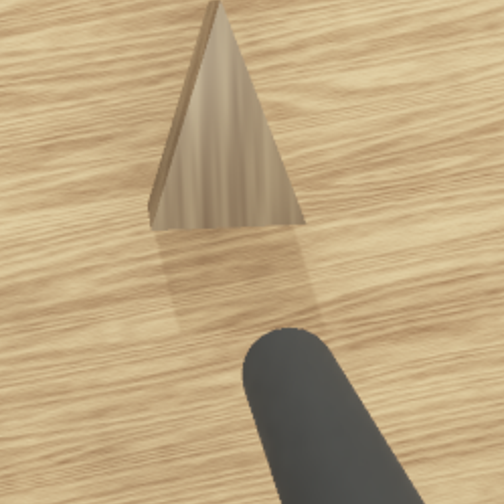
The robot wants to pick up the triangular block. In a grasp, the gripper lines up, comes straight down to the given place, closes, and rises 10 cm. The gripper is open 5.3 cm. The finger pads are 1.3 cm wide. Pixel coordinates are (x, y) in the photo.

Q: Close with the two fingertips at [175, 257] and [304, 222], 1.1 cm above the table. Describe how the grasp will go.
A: A finger catches its edge, and pushes it aside.
